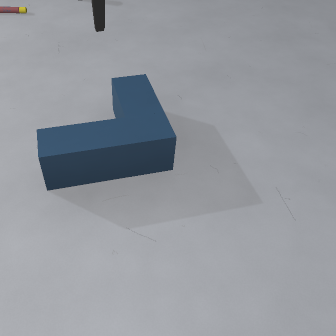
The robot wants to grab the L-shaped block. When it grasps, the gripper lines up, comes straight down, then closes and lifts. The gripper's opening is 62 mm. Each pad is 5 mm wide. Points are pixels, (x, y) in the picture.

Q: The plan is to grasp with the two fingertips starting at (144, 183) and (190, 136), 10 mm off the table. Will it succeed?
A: No
